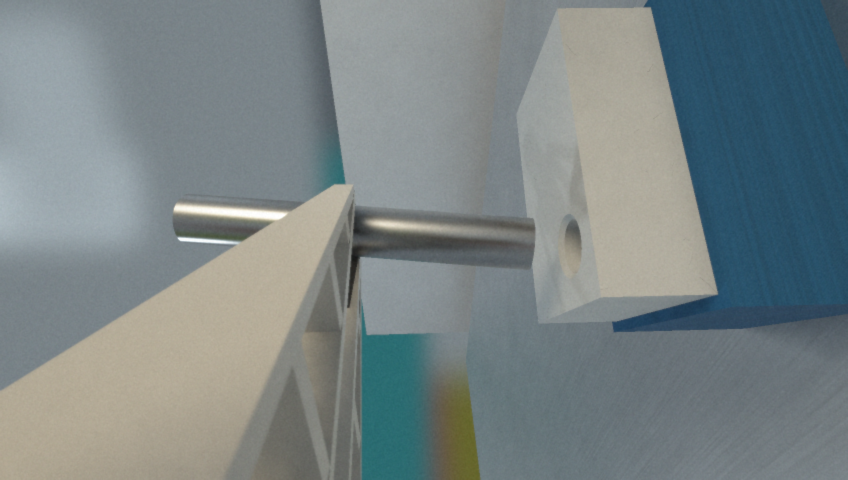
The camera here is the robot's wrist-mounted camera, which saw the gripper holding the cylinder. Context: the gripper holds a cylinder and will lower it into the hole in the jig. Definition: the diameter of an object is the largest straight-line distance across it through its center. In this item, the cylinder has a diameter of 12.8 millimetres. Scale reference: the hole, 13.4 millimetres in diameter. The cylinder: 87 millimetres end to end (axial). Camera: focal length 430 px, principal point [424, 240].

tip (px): [530, 244]
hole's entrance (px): [569, 246]
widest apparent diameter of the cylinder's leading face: 52 px
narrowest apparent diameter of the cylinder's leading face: 9 px
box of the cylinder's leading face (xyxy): [525, 218, 535, 270]
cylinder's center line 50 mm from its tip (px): [329, 229]
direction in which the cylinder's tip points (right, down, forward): [0.99, 0.08, -0.08]
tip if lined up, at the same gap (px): [530, 247]
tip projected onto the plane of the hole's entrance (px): [569, 243]
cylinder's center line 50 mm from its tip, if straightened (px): [323, 248]
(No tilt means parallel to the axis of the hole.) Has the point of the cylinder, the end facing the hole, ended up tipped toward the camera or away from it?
Toward the camera
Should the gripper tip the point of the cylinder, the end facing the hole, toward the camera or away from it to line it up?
Away from it
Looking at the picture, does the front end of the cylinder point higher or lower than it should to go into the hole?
lower
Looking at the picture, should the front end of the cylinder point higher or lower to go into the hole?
higher
